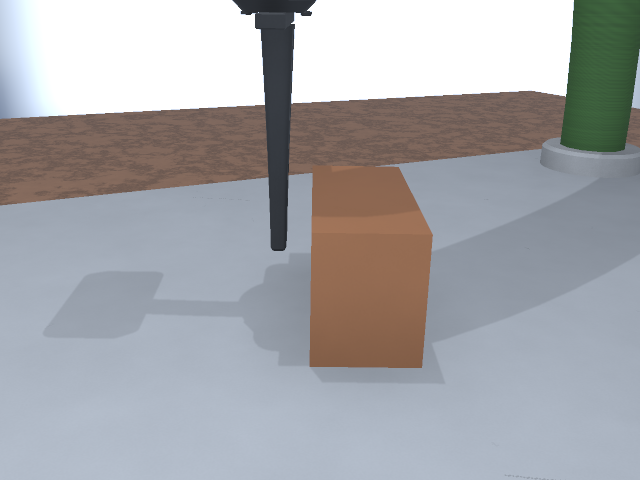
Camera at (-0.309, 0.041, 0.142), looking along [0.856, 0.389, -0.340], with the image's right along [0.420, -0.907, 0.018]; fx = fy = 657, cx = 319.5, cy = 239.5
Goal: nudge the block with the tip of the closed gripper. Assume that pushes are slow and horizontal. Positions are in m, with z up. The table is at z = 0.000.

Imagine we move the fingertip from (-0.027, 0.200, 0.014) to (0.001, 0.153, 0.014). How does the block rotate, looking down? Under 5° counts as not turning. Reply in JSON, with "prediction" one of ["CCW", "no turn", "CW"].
{"prediction": "CW"}
